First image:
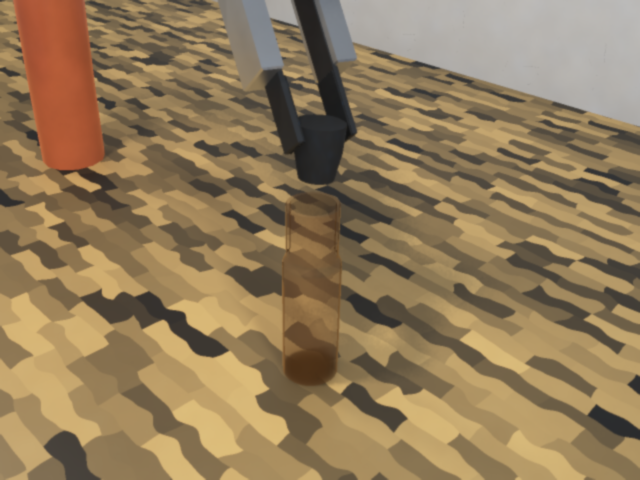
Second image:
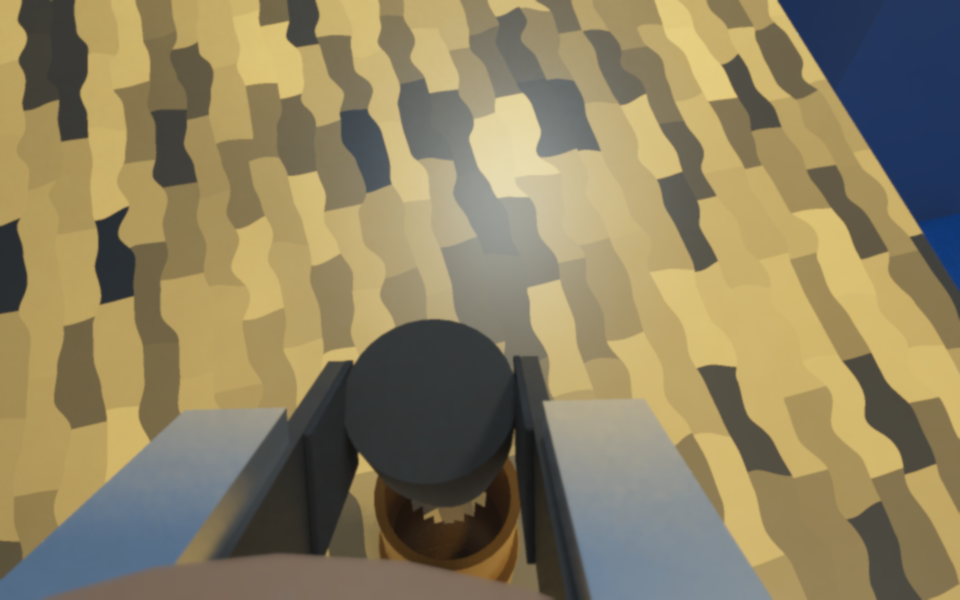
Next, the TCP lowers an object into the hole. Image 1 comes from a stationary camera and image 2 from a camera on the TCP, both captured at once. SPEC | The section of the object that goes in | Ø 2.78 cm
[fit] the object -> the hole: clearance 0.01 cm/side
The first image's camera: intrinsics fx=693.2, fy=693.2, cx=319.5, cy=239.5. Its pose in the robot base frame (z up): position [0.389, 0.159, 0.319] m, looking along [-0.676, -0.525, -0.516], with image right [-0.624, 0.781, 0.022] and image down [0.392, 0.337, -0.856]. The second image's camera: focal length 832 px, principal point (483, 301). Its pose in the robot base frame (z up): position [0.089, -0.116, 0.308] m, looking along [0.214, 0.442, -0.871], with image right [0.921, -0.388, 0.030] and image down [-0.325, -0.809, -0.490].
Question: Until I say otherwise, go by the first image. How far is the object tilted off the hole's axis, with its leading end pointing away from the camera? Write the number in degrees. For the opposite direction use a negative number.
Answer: -4
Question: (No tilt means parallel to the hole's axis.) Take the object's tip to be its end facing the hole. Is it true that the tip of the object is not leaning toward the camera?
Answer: No
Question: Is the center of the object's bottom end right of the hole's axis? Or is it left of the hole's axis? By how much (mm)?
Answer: 1.4 mm right
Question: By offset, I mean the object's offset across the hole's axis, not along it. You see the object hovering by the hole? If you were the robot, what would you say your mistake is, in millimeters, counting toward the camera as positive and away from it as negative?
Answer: +2.5 mm
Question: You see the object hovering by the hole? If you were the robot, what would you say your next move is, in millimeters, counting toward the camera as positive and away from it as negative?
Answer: -2.5 mm
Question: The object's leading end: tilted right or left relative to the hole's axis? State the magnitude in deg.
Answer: 3° left
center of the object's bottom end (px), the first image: (316, 177)
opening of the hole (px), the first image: (313, 204)
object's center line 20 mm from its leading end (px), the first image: (318, 144)
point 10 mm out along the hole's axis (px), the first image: (313, 189)
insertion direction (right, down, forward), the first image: [-0.02, 0.86, 0.52]
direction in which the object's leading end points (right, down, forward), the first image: [-0.08, 0.89, 0.45]
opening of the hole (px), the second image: (447, 495)
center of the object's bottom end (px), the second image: (447, 455)
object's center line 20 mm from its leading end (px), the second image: (437, 422)
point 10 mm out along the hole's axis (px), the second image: (447, 481)
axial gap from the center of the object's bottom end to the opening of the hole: 18.6 mm
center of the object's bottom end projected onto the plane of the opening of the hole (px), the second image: (447, 482)
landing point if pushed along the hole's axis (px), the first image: (315, 206)
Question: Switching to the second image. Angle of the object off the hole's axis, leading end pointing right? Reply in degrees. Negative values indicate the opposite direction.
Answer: 5
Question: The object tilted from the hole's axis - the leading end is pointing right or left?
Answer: right
